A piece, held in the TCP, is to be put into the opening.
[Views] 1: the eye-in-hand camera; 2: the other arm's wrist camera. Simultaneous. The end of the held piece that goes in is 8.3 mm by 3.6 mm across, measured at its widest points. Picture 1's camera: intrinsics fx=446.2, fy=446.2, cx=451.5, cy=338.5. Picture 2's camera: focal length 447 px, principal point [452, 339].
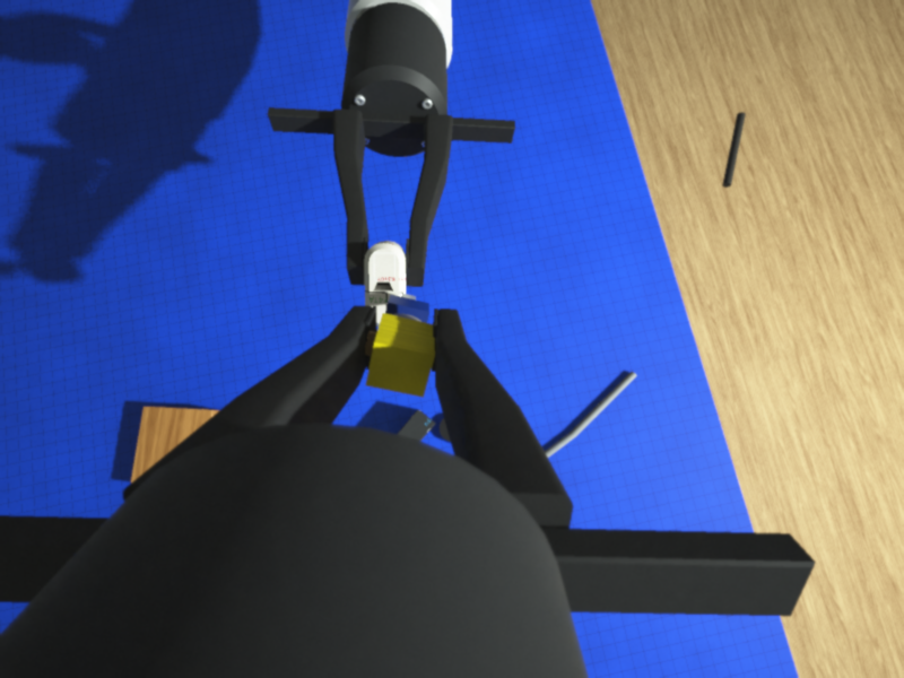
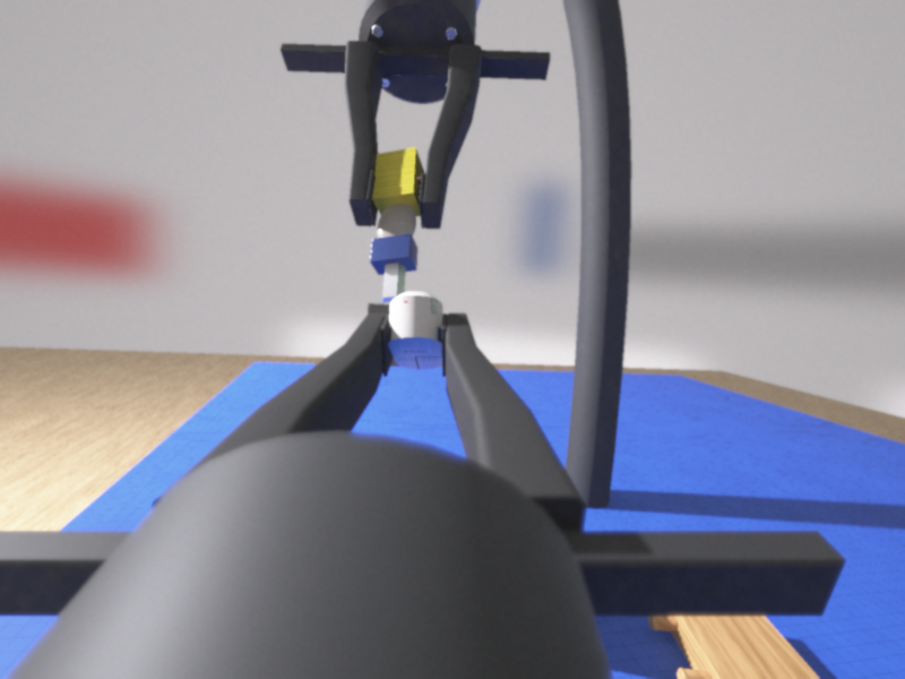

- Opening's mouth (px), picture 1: [383, 286]
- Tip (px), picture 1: [408, 298]
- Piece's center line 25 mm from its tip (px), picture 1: [406, 319]
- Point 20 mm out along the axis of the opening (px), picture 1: [379, 295]
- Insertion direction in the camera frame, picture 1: [-0.06, -0.28, 0.96]
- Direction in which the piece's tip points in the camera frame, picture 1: [-0.05, -0.38, 0.92]
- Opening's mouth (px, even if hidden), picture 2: [420, 310]
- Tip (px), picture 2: [391, 299]
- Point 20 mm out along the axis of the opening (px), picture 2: [421, 260]
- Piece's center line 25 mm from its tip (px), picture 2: [395, 243]
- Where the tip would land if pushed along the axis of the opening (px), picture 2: [390, 315]
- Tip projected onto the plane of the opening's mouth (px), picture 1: [408, 295]
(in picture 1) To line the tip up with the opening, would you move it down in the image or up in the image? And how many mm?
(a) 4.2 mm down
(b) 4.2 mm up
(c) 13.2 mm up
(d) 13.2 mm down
b
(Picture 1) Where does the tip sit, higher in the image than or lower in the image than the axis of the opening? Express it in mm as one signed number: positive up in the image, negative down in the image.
-4.2
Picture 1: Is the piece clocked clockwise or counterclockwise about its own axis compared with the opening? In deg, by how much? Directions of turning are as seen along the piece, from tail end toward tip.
Clockwise, 12 degrees
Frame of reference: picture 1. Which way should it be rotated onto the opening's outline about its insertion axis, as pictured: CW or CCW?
CCW
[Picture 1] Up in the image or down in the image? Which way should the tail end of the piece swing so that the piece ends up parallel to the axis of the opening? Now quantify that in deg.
Up, 6 degrees
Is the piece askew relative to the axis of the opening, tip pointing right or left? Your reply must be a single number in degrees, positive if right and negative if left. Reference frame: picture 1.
1
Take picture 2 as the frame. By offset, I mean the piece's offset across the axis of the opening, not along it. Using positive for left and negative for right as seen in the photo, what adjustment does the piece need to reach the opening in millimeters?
-10.4 mm
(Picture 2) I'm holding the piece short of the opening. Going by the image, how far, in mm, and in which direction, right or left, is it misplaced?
10.4 mm, left
